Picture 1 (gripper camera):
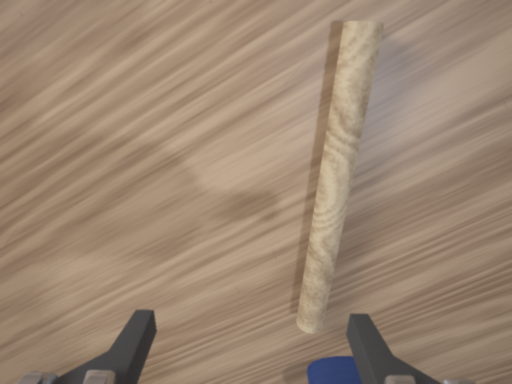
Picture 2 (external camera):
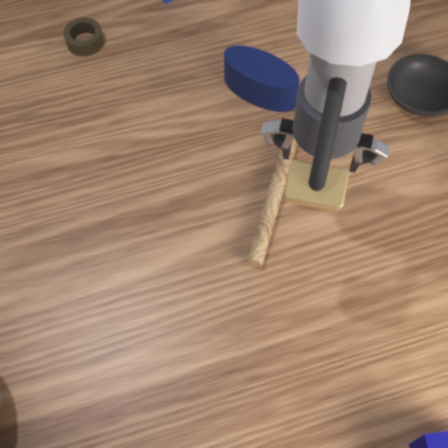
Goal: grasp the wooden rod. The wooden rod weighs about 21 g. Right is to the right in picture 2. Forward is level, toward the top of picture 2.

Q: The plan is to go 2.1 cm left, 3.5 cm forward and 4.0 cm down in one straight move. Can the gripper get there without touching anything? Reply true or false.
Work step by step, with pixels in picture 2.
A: Path of the gripper's tip: [319, 161] to [293, 155]
Height above the table: 8.0 cm to 4.0 cm
Nothing is in the way.
Answer: true
